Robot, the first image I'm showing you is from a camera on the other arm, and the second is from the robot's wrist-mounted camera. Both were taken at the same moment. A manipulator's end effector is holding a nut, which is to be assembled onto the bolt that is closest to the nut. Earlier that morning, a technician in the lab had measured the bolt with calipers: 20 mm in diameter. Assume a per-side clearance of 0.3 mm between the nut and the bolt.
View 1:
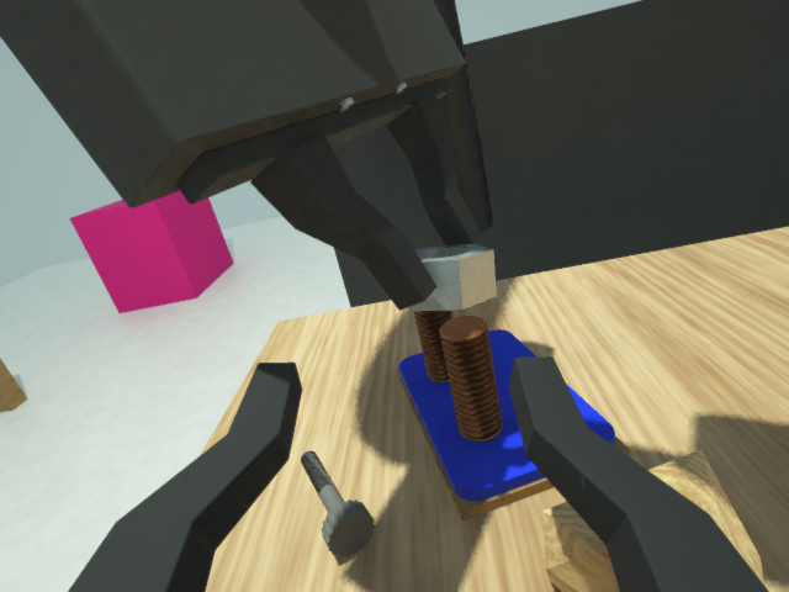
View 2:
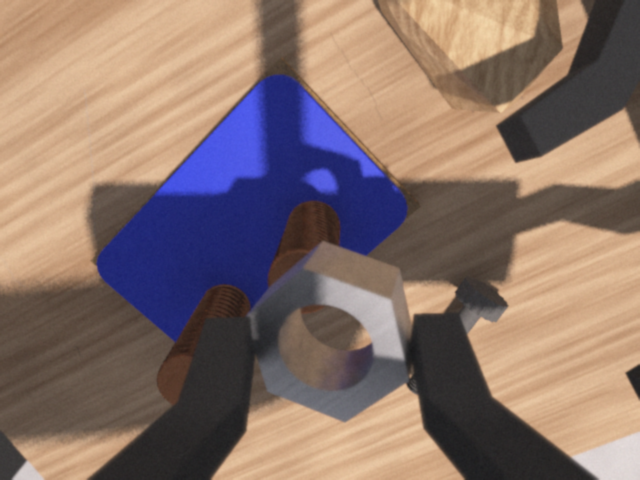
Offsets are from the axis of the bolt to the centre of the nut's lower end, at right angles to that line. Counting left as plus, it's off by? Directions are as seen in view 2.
-11.0 mm
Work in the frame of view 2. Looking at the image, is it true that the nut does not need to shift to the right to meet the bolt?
Yes
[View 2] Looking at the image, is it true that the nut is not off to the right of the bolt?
No
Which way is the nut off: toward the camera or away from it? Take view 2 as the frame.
Toward the camera, 2.1 mm.
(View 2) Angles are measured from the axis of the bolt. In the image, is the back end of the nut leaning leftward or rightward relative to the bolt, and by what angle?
Leftward, 10.8°
